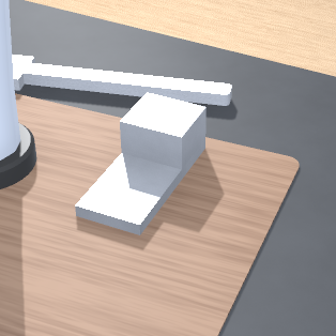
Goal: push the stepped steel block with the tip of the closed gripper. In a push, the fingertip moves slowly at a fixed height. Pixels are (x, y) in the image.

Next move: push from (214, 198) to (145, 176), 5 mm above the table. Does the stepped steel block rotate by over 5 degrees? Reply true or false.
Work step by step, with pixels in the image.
In the image, it goes mostly left.
The center of mass is at (155, 150). Projected to the push's height, it's at (155, 162).
The push's line passes below the center of mass.
Pushing left, below the center of mass, turns it clockwise.
Answer: true
